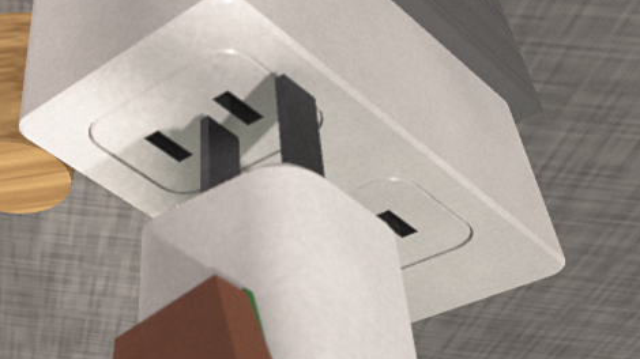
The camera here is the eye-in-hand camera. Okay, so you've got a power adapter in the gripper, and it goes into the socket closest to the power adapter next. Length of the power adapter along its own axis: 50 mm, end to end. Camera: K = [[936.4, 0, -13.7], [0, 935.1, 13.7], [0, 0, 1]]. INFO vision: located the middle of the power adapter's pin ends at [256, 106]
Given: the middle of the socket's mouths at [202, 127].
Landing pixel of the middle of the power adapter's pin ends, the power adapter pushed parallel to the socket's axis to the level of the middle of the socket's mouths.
[255, 99]
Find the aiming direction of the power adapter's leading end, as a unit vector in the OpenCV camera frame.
[0.16, -0.69, 0.71]
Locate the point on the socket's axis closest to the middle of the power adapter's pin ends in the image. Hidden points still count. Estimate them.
[202, 135]
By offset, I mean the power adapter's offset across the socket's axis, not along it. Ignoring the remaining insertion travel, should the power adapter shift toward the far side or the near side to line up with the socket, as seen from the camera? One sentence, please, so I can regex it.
It should shift toward the far side.
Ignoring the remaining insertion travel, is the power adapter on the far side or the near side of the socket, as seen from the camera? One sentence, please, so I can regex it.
It is on the near side.
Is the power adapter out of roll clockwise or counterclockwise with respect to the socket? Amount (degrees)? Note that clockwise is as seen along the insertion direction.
1° counterclockwise
